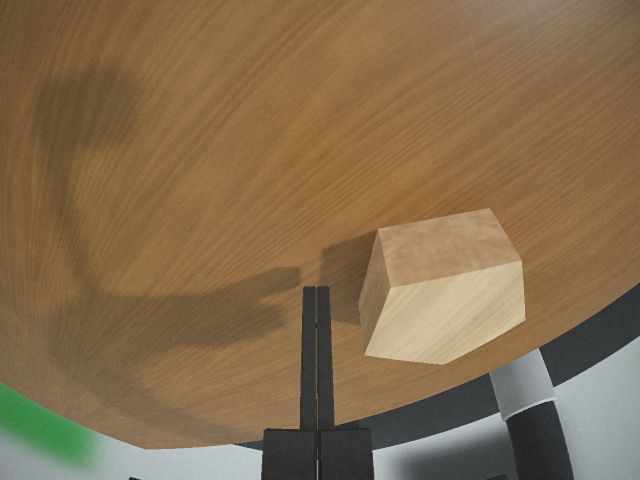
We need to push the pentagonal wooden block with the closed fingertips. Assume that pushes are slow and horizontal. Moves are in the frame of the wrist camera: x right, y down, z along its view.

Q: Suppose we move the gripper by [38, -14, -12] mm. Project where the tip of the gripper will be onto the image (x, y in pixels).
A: [411, 263]

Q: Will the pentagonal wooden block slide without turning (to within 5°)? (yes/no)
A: no
